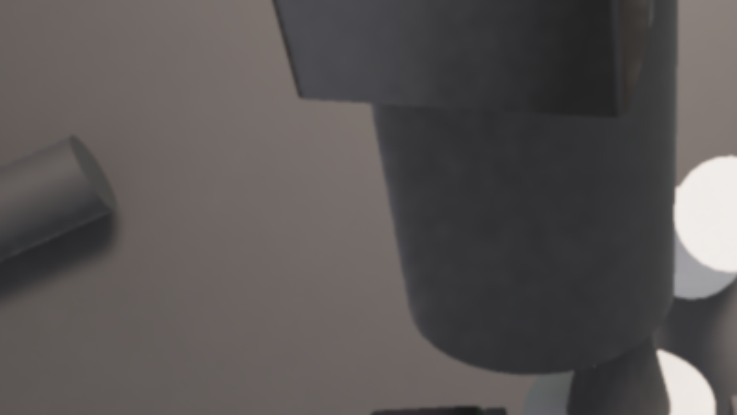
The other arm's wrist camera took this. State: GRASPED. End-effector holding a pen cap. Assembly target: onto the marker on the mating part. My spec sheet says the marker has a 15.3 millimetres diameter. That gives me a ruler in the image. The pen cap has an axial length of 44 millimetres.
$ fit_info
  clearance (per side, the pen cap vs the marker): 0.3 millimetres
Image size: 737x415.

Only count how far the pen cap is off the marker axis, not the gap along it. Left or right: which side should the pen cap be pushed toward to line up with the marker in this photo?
right

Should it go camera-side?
Yes.

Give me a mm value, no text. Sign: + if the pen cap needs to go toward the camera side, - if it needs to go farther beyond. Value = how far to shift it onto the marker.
4

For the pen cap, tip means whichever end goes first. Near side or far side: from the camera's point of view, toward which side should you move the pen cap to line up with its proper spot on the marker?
Near side
